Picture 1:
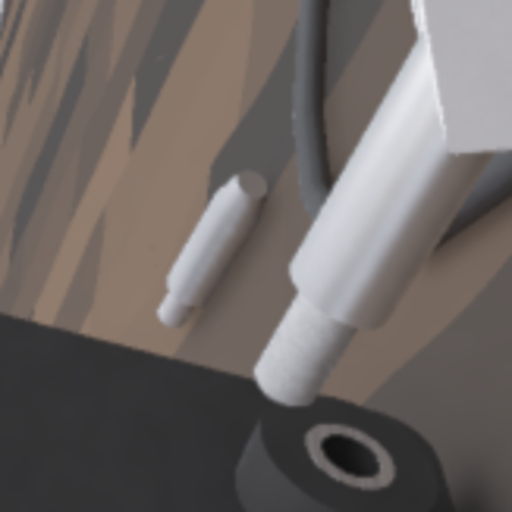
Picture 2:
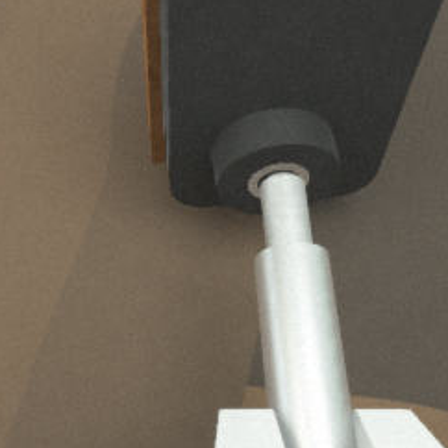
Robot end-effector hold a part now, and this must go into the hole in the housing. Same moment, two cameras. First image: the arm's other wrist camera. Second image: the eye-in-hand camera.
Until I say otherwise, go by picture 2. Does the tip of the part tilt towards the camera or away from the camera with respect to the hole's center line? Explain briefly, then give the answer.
If it were straight, the part would be seen about 57° from end-on
It's seen about 59° from end-on
Its tail end leans 59 - 57 = 2° away from the camera, so its tip points towards the camera
Final answer: Towards
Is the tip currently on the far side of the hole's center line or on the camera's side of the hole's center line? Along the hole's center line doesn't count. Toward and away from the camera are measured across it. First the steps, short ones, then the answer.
Picture 2: tip at (281, 180), hole at (278, 181)
Picture 1: tip at (281, 390), hole at (350, 456)
Let g be the gap along the axis, d the offset away from picture 2's camera, and s the offset to the right in picture 2
s ≈ 0.4 mm
In picture 2 it looks -0.1 mm out along the axis: 0.84 g + 0.55 d = -0.1
In picture 1 it looks -7.7 mm across the axis (right is positive): 0.78 d - 0.62 s = -7.7
Solving: g = 6.1 mm, d = -9.6 mm
Final answer: Camera's side
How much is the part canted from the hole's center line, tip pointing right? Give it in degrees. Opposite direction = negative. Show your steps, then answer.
Tip at (281, 180)
30 mm back along its center line: (310, 419)
If it were straight, that would be at (329, 414)
The difference has a component of 19.8 px left
At about 9.66 px/mm, that's 19.8 / 9.66 = 2.0 mm
Its tail end leans asin(2.0 / 30) = 4° that way, so its tip points right
Final answer: 4
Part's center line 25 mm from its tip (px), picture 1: (427, 146)
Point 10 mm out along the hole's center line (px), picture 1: (397, 370)
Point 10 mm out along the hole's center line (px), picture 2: (290, 243)
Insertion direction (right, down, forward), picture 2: [-0.05, -0.83, 0.55]
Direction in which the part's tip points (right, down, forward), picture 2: [0.00, -0.87, 0.50]
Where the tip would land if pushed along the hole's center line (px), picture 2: (273, 141)
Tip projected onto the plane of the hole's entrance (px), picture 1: (254, 444)
